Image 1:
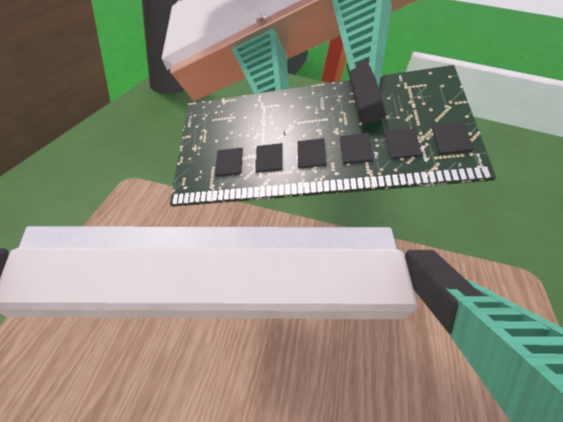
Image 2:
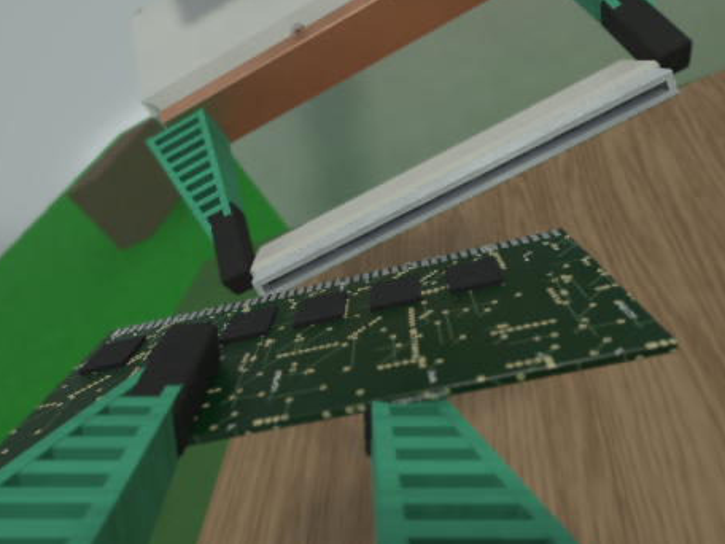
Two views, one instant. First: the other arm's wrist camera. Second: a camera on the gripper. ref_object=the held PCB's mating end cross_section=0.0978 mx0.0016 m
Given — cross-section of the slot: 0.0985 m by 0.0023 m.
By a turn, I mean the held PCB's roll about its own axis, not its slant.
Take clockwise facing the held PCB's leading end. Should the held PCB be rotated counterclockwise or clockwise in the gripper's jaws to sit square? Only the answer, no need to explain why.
Counterclockwise
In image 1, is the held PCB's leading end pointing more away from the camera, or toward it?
Toward
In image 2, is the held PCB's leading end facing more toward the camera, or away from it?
Away
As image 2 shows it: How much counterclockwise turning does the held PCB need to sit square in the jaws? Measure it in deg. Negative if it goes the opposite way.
-15.0
